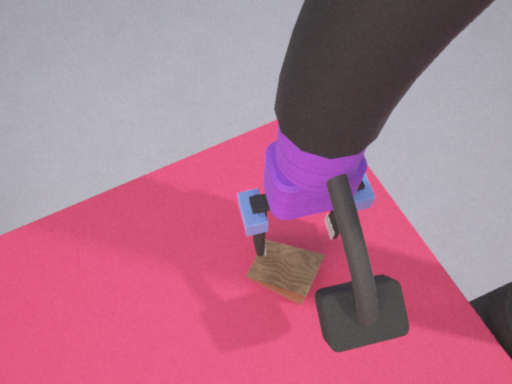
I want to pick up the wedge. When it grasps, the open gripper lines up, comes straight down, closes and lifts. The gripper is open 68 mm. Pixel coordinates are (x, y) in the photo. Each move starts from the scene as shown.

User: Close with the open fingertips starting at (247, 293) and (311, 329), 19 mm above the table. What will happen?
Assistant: The fingers miss it, and close on air.

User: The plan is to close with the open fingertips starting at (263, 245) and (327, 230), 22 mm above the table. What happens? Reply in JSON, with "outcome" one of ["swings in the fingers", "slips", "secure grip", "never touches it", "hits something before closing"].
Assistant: {"outcome": "slips"}
